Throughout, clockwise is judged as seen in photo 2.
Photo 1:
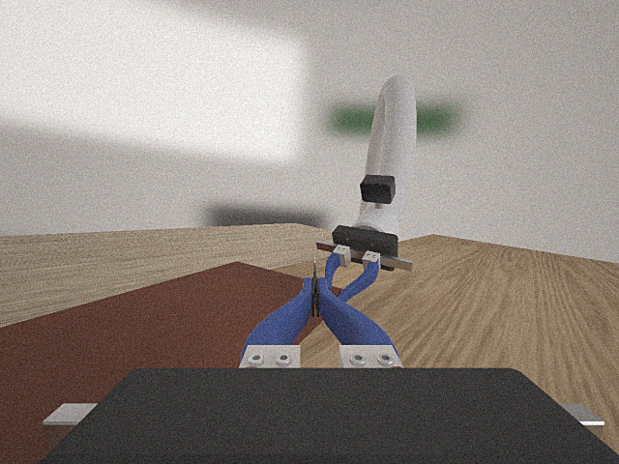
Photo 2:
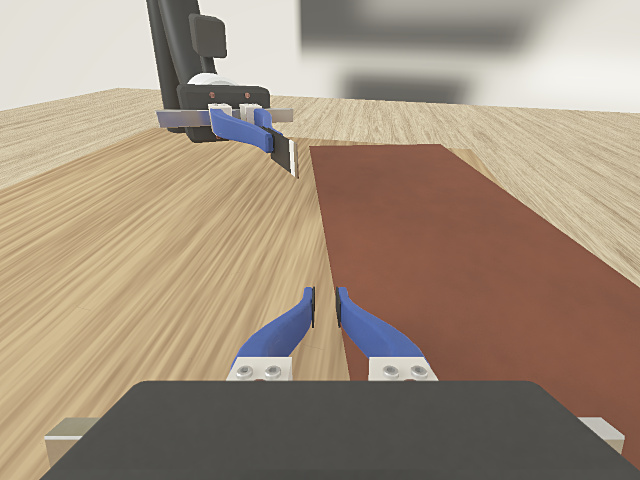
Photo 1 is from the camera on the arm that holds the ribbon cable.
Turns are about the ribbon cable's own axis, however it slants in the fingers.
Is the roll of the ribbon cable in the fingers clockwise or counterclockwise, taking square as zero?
counterclockwise
